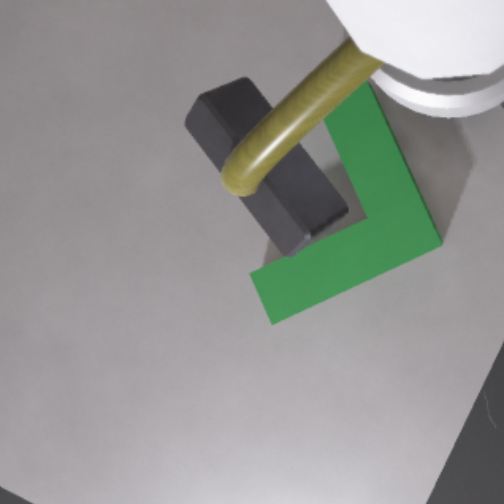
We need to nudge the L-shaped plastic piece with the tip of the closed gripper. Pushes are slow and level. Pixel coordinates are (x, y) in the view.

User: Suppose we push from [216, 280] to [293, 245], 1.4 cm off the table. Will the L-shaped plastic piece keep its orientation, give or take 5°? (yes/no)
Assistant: yes
